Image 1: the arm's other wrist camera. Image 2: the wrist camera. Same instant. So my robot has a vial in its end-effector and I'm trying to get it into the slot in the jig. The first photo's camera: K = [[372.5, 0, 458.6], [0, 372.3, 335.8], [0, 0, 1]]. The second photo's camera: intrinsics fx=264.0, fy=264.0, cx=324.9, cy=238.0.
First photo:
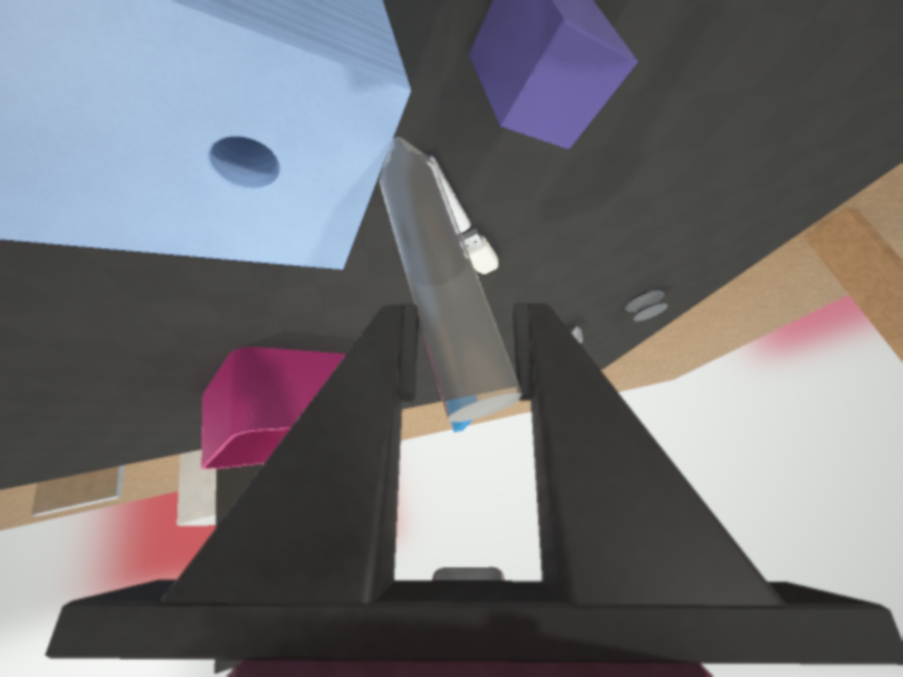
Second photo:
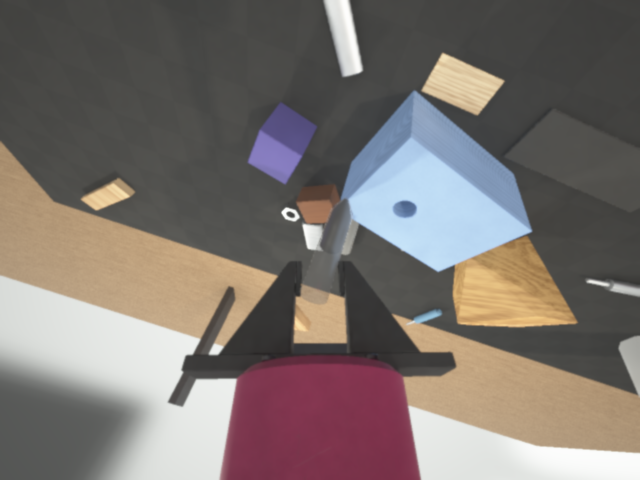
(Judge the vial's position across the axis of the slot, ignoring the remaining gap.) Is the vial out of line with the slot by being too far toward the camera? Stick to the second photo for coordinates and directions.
Yes
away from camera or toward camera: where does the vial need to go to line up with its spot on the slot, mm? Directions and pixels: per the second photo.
away from camera, 2.4 mm
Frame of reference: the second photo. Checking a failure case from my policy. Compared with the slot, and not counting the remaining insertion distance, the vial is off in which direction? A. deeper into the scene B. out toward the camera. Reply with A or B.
B
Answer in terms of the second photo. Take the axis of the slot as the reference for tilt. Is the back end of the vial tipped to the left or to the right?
left
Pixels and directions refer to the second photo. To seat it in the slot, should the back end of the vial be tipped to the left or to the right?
right
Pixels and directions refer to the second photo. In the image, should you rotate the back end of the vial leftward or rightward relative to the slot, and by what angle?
Rightward, 2°
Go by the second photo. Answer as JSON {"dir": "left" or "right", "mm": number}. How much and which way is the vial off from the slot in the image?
{"dir": "left", "mm": 36.3}
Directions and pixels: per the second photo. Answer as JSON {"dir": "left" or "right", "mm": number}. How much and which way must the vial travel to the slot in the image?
{"dir": "right", "mm": 36.3}
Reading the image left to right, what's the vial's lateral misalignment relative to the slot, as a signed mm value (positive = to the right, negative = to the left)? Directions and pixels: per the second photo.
-36.3 mm
